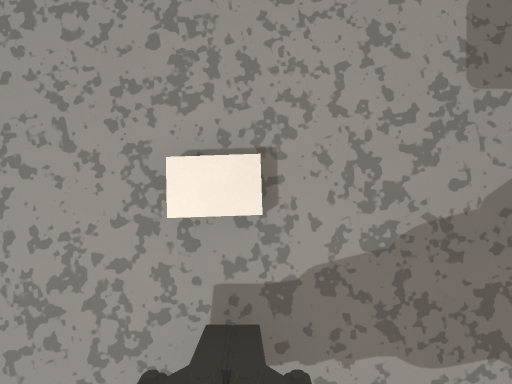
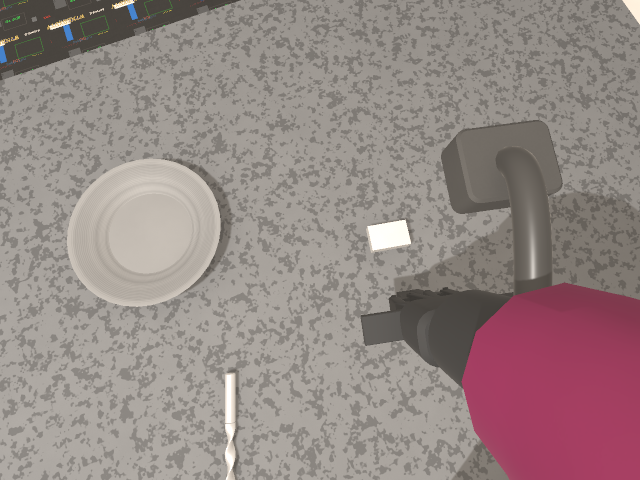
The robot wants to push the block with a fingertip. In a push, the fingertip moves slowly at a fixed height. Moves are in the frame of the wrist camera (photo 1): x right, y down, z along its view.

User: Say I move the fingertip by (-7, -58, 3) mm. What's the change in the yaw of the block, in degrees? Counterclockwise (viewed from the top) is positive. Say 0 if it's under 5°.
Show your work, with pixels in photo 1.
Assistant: The push goes from (232, 350) to (216, 202).
In photo 1, it goes mostly up.
The center of mass is at (215, 186).
The push's line passes through the center of mass.
Pushing up, through the center of mass, slides it with almost no turn.
Answer: 0
